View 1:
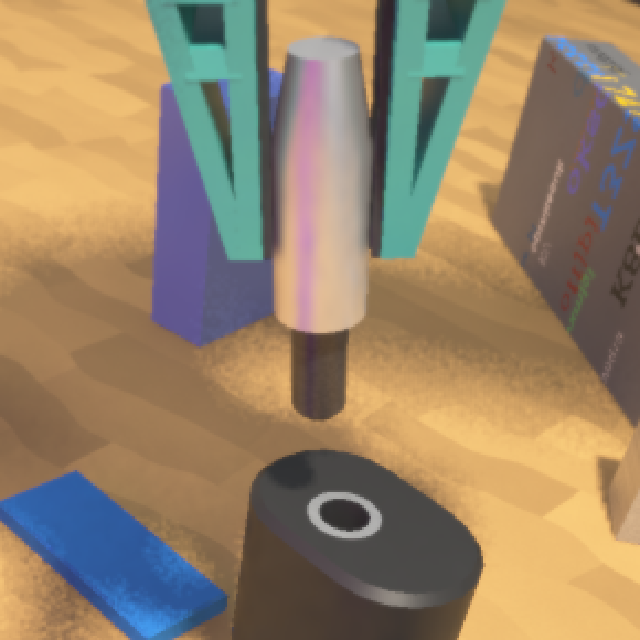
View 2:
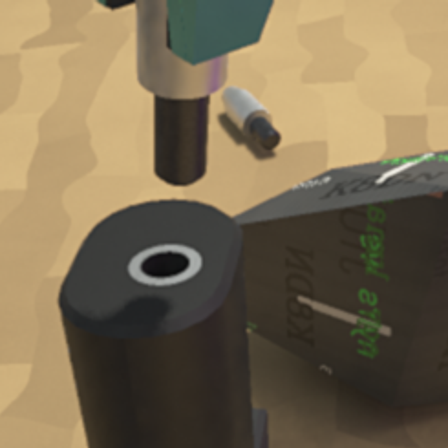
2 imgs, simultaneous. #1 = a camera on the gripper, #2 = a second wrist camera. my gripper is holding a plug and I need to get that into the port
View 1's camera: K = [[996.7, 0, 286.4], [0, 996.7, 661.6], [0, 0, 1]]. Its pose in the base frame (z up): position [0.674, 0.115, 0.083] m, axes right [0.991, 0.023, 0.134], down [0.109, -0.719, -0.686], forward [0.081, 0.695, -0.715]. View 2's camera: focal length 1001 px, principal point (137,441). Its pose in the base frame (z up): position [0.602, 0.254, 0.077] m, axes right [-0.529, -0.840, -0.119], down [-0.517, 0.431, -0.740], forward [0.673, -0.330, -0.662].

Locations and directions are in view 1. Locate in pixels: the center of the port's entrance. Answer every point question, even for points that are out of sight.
(344,515)
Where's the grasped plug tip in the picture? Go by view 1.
(318,409)
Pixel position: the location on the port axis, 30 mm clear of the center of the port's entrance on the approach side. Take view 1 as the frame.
(402,252)
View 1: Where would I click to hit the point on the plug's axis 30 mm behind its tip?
(322,86)
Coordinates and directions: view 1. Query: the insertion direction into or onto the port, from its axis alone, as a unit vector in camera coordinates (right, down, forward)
[-0.13, 0.69, 0.71]
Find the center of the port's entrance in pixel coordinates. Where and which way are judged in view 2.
(165,264)
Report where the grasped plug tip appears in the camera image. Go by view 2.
(179,176)
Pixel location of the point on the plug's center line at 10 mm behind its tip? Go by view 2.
(181,85)
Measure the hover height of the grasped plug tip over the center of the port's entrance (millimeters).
13 mm
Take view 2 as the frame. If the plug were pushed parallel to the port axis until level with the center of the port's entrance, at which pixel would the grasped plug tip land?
(190,282)
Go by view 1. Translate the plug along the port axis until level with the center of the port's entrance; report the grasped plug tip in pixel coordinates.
(300,510)
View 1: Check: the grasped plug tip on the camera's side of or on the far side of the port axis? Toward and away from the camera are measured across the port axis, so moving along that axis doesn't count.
Camera's side
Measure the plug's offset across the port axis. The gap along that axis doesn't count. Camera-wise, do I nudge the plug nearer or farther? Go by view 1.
farther
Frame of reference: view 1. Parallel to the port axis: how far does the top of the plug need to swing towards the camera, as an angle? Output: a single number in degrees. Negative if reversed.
-3
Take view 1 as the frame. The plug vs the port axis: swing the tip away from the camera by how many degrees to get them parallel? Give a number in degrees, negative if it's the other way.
-3
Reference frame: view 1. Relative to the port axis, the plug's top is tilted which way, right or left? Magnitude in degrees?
Left, 8°
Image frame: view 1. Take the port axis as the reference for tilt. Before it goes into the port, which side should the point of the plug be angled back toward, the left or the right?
It should be angled back toward the left.
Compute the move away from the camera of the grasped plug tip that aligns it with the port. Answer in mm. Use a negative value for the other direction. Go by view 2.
+4
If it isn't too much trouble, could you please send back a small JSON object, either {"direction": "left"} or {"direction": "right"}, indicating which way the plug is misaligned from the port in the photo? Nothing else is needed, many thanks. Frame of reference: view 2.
{"direction": "right"}
